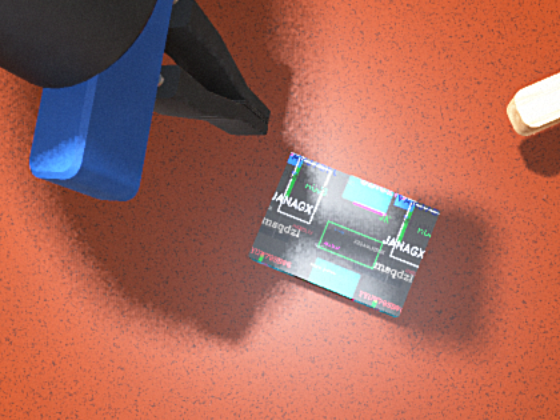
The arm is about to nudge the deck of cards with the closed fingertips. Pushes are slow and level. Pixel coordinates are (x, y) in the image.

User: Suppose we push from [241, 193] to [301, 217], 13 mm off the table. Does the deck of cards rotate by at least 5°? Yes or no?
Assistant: No
